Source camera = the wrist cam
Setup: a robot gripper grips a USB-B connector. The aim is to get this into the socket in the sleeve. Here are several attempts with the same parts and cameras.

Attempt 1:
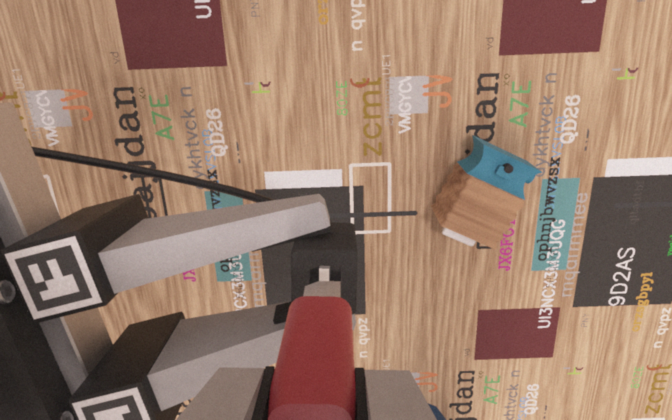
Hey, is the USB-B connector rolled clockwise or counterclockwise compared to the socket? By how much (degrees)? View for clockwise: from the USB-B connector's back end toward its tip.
0 deg
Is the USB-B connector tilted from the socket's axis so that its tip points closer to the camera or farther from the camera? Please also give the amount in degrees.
0 deg
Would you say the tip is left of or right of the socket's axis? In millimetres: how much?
0 mm
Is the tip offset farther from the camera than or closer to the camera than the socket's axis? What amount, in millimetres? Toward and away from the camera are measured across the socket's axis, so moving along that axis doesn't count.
0 mm

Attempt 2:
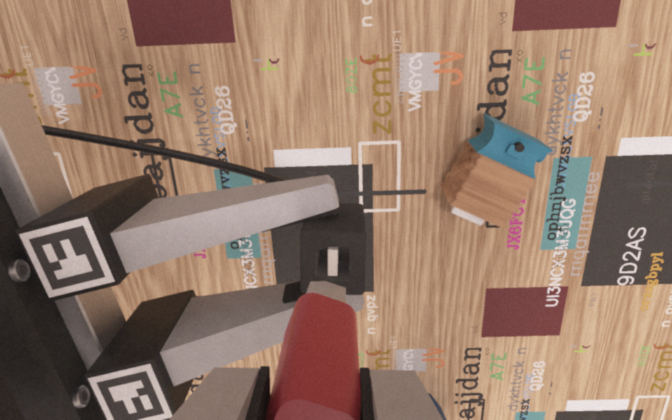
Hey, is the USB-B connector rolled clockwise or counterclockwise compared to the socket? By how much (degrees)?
Clockwise, 19 deg
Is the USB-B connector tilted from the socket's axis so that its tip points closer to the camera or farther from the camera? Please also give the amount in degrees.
Farther, 3 deg
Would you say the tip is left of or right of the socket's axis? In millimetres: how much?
Left, 1 mm
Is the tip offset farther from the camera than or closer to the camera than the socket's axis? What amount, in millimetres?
Farther, 3 mm

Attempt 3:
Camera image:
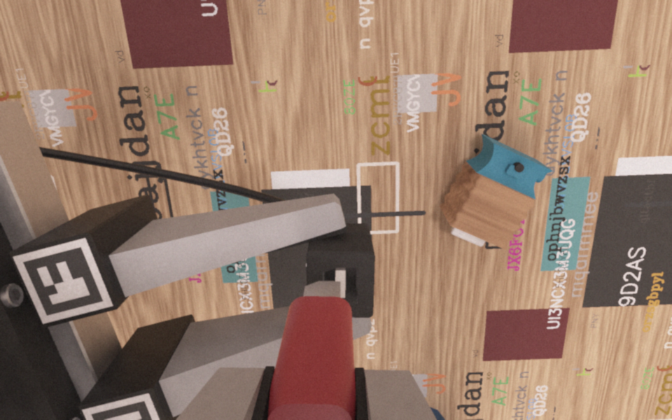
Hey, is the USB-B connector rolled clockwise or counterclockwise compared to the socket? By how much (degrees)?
0 deg
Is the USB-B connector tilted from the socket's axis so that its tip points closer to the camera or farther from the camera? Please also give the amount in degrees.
0 deg
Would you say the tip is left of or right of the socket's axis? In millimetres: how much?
Left, 4 mm
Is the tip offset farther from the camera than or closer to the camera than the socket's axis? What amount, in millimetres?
Farther, 1 mm

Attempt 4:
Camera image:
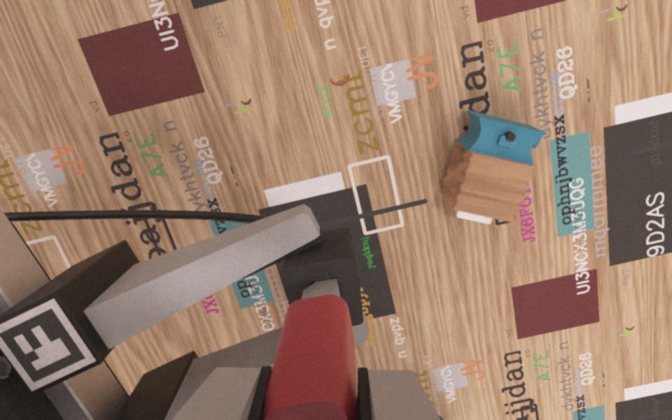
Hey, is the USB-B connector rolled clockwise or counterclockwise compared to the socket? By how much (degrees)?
0 deg
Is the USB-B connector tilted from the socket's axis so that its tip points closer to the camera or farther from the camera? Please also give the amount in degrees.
0 deg
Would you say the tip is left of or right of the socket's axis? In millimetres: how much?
0 mm
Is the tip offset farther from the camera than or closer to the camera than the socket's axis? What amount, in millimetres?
0 mm
